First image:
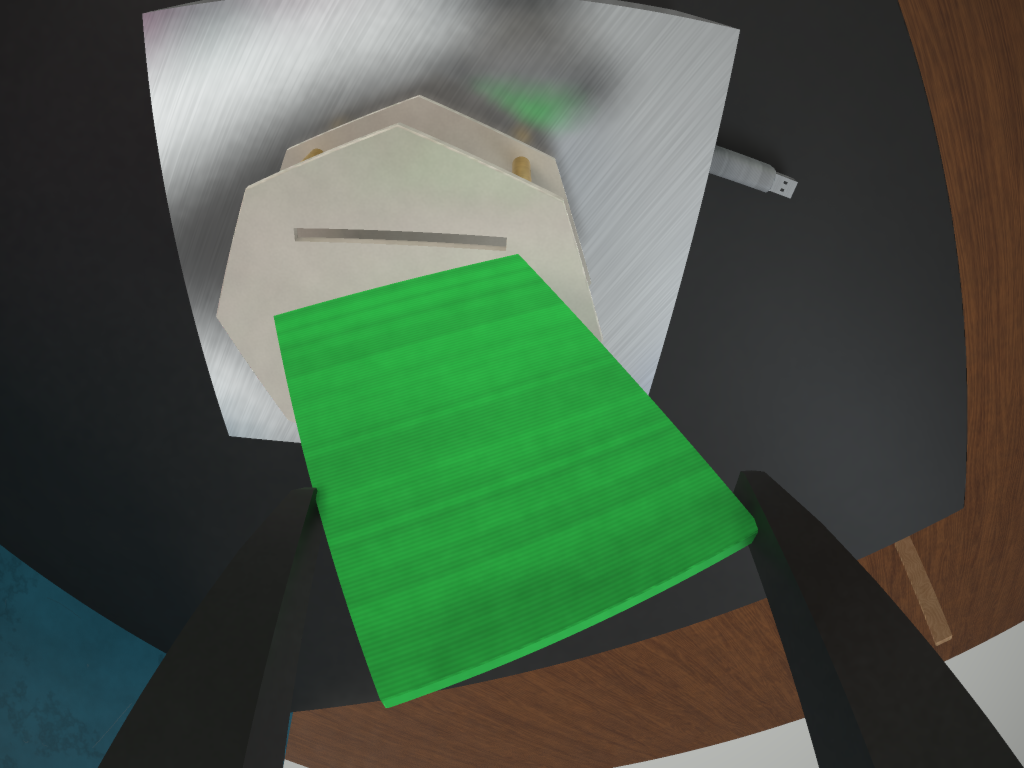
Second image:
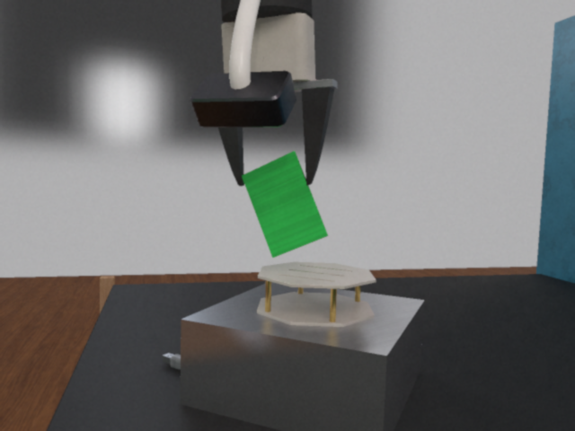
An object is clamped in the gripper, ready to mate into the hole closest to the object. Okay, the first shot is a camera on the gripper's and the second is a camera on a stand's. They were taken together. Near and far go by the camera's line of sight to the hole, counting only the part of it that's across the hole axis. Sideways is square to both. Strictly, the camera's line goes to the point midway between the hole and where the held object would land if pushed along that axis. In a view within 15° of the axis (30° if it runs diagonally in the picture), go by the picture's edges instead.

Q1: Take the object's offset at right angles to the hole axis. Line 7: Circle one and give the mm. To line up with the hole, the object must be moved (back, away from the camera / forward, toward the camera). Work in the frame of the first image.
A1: Back, away from the camera, 3.0 mm
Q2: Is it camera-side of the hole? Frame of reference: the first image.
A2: Yes.
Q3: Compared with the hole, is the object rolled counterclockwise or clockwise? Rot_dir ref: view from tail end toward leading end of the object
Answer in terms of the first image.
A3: counterclockwise
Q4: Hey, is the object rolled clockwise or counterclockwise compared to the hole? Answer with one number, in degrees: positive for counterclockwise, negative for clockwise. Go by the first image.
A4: 5
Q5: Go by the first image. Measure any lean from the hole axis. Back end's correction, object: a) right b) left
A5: b
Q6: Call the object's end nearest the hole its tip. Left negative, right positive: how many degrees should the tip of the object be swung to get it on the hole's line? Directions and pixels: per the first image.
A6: 24°
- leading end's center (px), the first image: (400, 287)
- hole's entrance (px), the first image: (397, 237)
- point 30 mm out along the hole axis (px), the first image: (371, 304)
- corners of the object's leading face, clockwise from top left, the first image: (273, 315), (517, 253), (517, 266), (277, 328)
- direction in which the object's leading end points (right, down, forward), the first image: [-0.42, -0.61, 0.67]
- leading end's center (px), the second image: (299, 247)
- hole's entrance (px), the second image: (305, 277)
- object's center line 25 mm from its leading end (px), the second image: (289, 219)
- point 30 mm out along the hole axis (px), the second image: (306, 242)
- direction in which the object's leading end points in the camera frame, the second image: [0.36, 0.93, -0.10]
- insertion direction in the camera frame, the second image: [-0.03, 1.00, 0.08]
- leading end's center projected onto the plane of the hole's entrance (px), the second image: (299, 277)
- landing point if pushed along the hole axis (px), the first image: (418, 233)
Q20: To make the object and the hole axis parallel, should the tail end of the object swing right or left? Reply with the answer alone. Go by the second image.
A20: right
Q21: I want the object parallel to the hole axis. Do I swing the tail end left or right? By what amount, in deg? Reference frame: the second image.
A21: 23° right
